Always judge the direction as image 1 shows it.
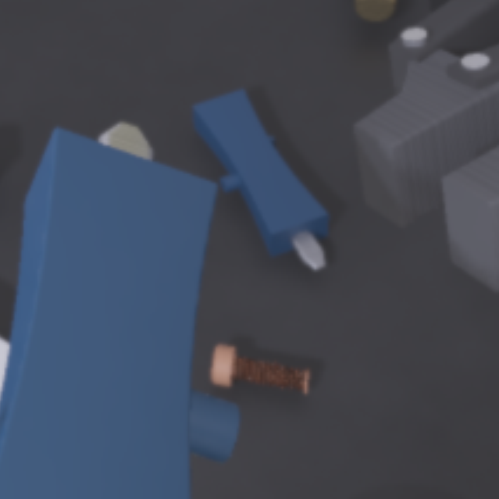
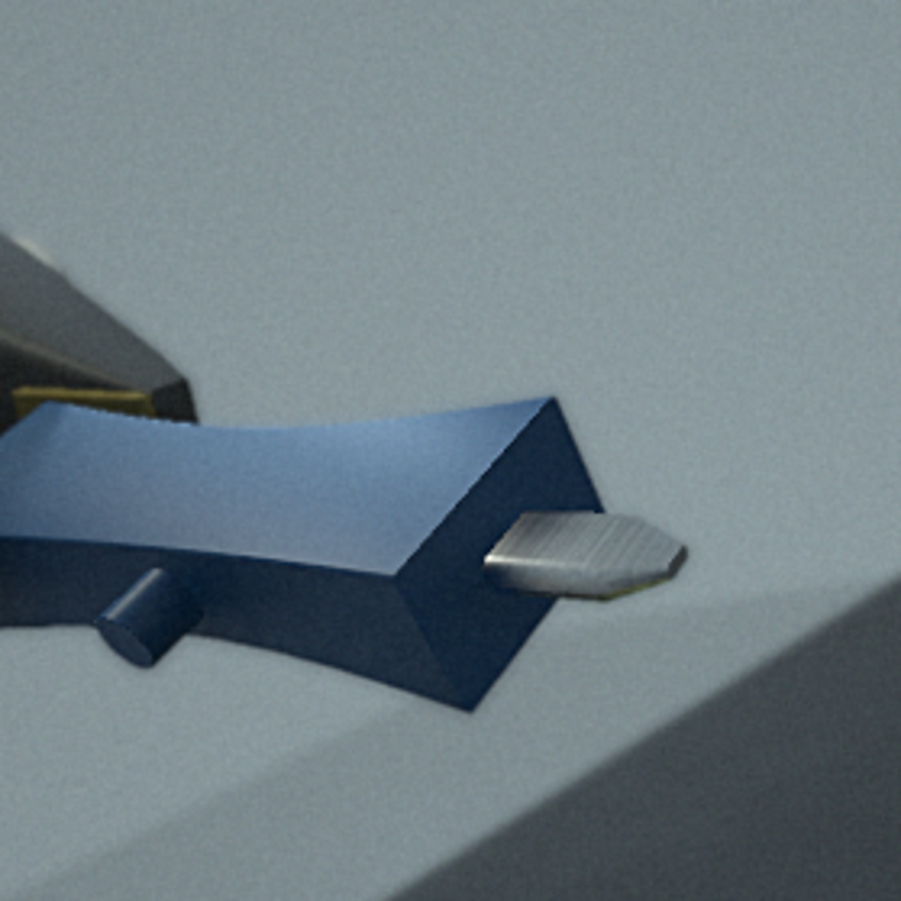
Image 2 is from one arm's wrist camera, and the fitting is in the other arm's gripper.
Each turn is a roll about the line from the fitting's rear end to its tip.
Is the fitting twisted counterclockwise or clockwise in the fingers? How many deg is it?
Clockwise, 19°
